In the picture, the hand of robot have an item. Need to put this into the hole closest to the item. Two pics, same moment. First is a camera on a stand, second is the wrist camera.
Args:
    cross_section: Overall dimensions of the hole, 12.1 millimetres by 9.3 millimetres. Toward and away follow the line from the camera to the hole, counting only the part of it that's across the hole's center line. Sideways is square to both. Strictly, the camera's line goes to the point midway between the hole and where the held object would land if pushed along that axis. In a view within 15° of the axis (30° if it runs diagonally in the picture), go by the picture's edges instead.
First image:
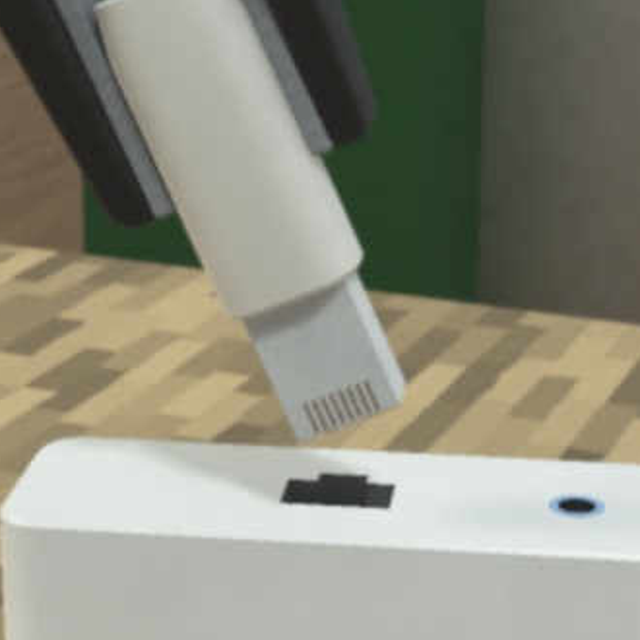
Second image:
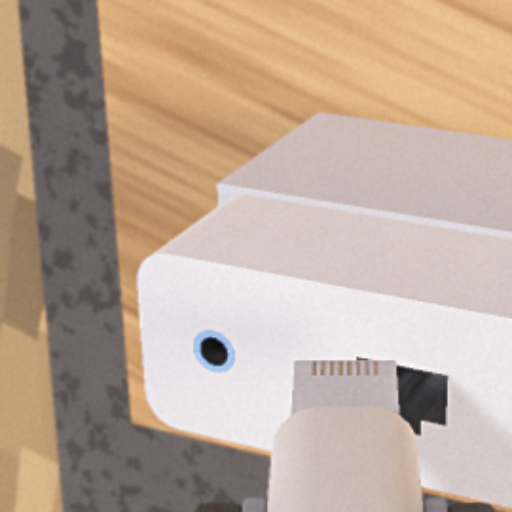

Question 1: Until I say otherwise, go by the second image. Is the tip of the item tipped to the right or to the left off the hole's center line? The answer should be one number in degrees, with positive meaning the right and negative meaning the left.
-19

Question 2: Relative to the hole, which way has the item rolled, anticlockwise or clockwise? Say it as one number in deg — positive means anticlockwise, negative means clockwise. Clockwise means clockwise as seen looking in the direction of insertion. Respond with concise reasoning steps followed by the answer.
Across its tip, its midline runs from [295, 384] to [395, 384]
Matched to the hole, that would run from [295, 384] to [395, 384]
So it's rolled about 0°
Final answer: 0

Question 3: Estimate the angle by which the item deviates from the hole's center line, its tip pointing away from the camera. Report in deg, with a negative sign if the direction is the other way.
15

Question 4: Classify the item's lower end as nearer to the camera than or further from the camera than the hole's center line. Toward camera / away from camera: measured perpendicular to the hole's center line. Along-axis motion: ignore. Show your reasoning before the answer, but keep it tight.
The second image: tip at [345, 384], hole at [401, 391]
The first image: tip at [353, 414], hole at [338, 493]
Let g be the gap along the axis, d the offset away from the second image's camera, and s the offset to the right in the second image
s ≈ -5.6 mm
In the second image it looks 3.6 mm out along the axis: 0.58 g + 0.81 d + 0.02 s = 3.6
In the first image it looks 8.4 mm out along the axis: 0.92 g + 0.29 d + 0.25 s = 8.4
Solving: g = 11.9 mm, d = -3.9 mm
Final answer: nearer
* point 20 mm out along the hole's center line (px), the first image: [339, 321]
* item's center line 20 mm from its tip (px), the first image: [277, 245]
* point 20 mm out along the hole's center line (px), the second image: [334, 470]
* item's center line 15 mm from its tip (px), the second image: [345, 451]
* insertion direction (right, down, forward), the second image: [0.41, -0.43, 0.80]
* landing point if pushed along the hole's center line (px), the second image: [384, 341]
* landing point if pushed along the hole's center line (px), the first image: [352, 517]

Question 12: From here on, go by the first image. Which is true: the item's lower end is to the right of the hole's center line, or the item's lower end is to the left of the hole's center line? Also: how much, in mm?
right, 1.6 mm

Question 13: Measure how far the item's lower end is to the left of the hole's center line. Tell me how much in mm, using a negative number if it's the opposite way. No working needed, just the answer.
-1.6

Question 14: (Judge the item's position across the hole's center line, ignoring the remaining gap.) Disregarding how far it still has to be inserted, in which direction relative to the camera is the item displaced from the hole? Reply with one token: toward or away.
toward

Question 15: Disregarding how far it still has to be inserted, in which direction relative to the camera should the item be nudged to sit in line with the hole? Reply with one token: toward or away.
away
